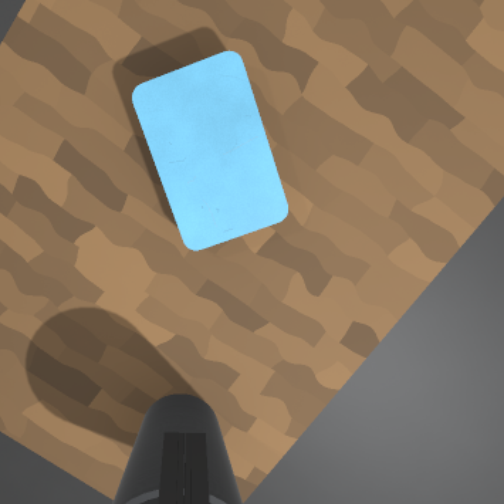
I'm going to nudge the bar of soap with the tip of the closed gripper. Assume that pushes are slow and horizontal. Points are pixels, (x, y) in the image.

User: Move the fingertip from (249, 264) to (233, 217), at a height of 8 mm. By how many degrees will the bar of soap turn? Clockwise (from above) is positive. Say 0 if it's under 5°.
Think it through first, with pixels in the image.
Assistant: In the image, it goes mostly up.
The center of mass is at (210, 154).
The push's line passes through the center of mass.
Pushing up, through the center of mass, slides it with almost no turn.
Answer: 0
